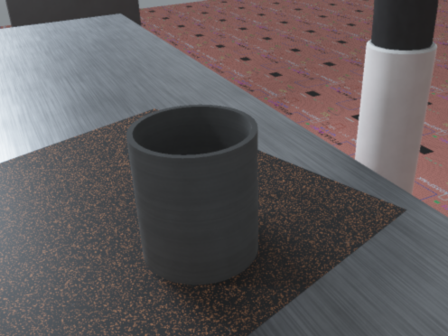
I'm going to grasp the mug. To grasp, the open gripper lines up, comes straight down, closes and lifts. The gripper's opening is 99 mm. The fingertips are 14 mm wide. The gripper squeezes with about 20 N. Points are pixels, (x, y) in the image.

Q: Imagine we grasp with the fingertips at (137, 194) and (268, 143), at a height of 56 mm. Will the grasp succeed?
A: Yes.
